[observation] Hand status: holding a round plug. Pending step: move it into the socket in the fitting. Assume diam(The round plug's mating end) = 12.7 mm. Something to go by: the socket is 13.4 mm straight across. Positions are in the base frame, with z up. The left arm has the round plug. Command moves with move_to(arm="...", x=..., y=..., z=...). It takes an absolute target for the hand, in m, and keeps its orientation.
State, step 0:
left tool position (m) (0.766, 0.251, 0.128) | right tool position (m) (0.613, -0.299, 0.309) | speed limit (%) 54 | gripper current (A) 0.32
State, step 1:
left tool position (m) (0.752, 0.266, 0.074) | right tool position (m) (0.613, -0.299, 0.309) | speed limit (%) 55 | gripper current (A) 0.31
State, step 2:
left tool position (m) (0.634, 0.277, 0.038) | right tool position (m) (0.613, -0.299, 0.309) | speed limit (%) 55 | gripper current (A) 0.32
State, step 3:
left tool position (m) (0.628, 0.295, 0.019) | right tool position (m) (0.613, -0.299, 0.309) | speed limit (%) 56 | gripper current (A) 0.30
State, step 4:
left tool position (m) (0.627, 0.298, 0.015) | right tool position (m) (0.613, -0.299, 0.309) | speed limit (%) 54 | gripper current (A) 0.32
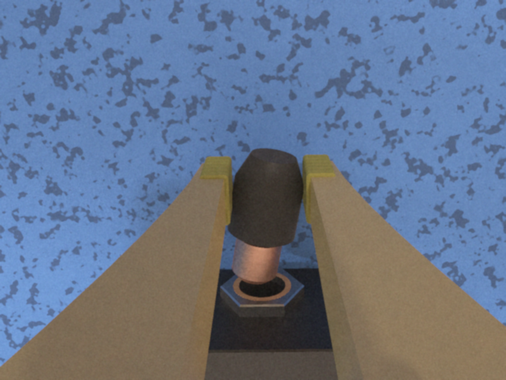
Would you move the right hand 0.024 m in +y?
move_to(arm="right", x=0.613, y=-0.275, z=0.309)
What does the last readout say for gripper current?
0.32 A
